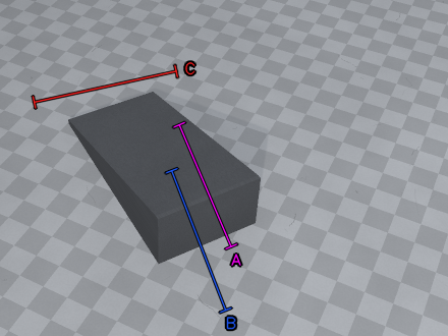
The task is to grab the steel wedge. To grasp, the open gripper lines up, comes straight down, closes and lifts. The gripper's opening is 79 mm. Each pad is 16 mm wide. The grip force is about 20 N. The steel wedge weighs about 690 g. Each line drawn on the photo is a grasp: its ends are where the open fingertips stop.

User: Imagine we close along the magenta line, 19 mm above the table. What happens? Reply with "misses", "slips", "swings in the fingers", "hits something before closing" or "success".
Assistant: slips
